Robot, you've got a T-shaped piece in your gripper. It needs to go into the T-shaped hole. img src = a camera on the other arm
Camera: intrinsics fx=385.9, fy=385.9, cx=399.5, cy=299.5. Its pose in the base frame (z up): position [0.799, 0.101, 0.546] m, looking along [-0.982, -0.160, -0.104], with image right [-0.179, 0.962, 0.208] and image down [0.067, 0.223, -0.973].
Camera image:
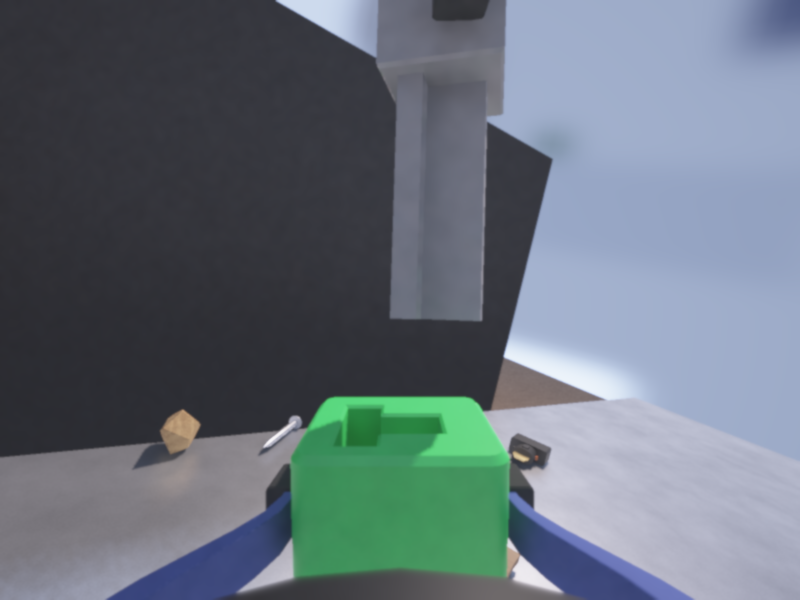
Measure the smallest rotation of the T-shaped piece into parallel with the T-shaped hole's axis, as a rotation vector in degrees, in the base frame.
[1, 5, 1]
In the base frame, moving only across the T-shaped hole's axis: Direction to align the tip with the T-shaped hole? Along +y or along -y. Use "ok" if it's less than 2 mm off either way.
-y
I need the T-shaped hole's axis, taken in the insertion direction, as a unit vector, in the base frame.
[0.00, 0.21, -0.98]
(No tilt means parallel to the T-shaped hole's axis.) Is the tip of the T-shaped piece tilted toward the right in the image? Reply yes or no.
no
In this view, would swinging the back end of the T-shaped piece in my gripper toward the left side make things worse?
No
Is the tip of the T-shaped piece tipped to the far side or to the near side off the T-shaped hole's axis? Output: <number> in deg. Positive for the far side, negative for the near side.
-5
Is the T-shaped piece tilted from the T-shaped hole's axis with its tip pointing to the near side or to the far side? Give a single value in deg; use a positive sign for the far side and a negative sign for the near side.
-5
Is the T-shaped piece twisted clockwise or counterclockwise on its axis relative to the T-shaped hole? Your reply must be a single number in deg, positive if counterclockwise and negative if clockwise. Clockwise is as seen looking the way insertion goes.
-14
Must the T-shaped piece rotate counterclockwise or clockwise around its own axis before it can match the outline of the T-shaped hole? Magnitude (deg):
14 degrees counterclockwise
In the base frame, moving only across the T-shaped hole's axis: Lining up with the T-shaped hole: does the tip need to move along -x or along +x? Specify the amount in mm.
15 mm +x
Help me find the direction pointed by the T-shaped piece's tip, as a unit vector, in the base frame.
[0.10, 0.20, -0.98]
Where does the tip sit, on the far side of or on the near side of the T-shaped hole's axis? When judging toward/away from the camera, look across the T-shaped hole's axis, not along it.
far side
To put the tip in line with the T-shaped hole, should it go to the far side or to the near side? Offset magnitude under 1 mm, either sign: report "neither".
near side
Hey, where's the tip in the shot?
(439, 319)
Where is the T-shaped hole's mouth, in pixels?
(391, 422)
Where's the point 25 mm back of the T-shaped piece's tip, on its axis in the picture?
(442, 242)
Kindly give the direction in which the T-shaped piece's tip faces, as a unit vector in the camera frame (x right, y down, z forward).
[-0.03, 1.00, -0.02]
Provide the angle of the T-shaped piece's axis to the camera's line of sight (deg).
89
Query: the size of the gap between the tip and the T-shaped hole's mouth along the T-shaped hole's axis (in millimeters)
30
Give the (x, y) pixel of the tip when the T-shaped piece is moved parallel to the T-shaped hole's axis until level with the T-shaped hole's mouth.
(439, 408)
